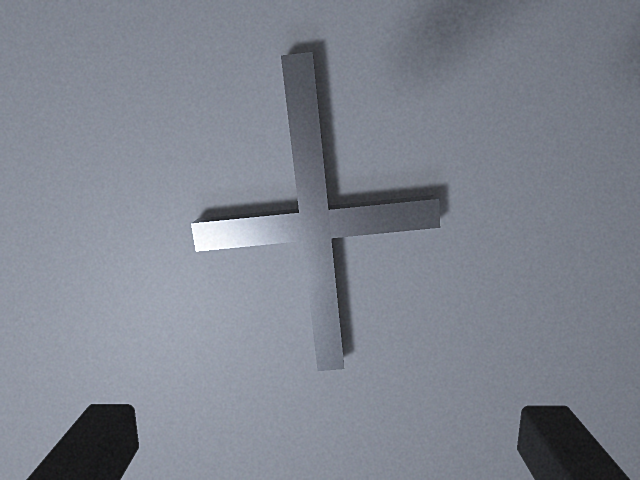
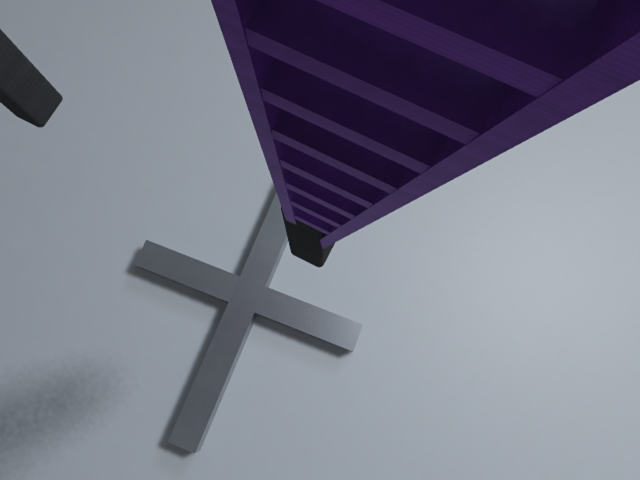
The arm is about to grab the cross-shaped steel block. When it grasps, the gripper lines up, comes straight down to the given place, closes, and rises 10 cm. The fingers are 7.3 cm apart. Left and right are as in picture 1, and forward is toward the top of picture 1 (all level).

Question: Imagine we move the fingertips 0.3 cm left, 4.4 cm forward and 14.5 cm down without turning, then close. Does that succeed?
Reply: Yes.

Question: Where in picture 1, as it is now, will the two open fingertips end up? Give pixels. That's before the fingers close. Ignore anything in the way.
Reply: (244, 151) and (396, 150)

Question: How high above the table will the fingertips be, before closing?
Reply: 0.8 cm
